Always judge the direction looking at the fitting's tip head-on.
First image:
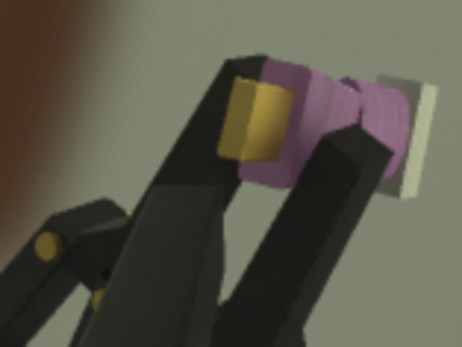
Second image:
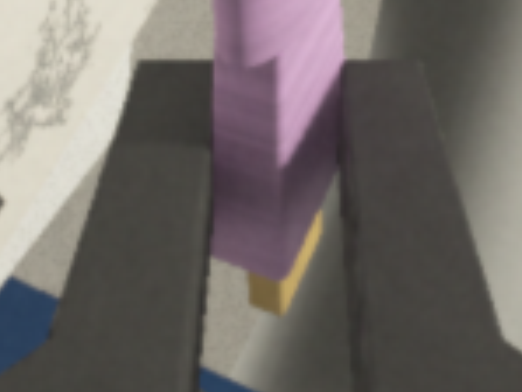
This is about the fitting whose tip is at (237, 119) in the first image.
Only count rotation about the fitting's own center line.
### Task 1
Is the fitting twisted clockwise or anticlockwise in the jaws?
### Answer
Anticlockwise
